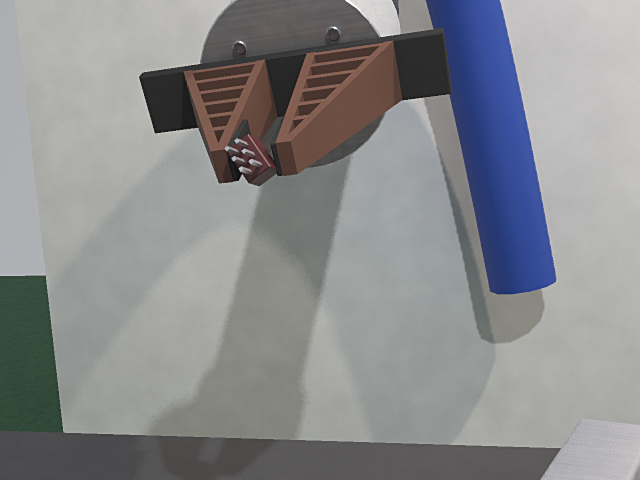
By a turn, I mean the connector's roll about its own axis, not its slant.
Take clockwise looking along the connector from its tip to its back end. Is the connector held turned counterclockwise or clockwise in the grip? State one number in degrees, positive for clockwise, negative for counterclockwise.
-29.5

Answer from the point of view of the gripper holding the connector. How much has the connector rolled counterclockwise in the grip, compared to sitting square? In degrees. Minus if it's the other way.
-29.5

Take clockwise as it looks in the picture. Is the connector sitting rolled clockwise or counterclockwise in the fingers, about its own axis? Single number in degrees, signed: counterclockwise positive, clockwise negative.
29.5
